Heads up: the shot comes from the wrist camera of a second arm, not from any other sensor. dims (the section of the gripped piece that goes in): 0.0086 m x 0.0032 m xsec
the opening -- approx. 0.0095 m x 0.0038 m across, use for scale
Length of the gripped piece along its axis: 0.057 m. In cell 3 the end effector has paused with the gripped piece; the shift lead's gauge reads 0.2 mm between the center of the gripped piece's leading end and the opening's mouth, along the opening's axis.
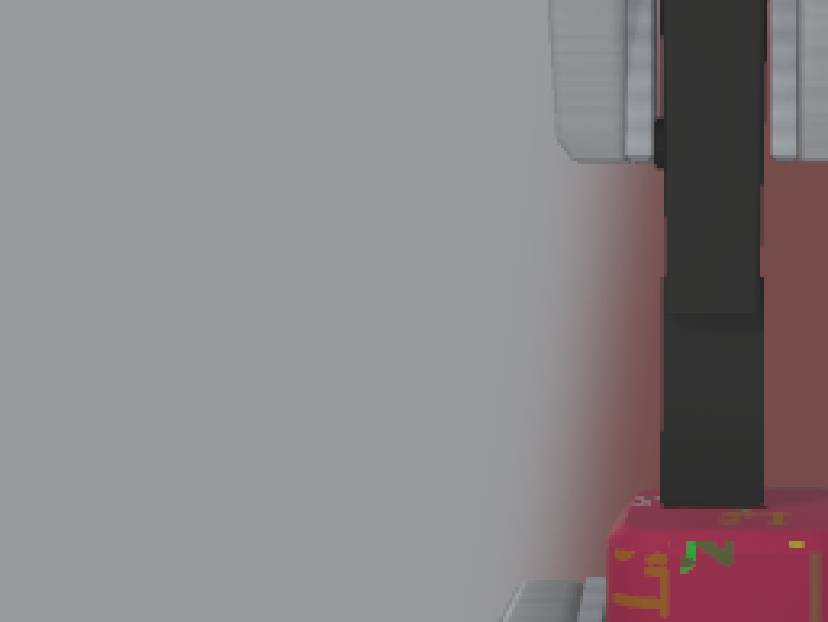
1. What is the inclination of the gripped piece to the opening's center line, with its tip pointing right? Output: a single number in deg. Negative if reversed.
0
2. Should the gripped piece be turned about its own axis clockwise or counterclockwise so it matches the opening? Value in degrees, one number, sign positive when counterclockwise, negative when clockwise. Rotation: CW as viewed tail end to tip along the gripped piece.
0
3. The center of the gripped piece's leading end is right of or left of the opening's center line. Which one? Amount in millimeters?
left, 0.2 mm
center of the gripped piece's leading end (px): (712, 503)
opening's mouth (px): (714, 505)
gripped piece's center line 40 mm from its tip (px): (714, 35)
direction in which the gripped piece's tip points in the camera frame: [0.00, 1.00, -0.04]
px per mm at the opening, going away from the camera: 2.2
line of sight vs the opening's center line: 80°
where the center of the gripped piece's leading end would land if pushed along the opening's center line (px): (712, 505)
